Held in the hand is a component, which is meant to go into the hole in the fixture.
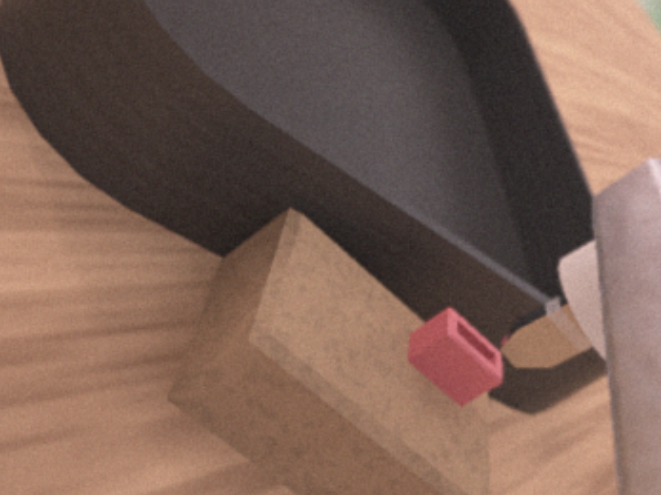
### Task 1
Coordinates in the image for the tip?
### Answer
(508, 356)
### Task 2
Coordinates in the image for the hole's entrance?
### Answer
(477, 343)
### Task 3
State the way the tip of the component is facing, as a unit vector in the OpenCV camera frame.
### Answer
[-0.80, 0.50, 0.32]
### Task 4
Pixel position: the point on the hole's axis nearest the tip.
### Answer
(504, 326)
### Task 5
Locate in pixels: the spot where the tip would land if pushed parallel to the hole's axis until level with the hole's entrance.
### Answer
(479, 374)
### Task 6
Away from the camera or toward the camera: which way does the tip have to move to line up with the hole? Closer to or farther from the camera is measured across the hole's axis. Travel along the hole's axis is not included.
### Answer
away
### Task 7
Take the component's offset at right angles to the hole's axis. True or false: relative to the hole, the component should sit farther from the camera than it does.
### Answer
True
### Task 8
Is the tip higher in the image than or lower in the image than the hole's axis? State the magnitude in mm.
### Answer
lower, 3.7 mm
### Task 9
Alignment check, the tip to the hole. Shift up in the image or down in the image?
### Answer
up
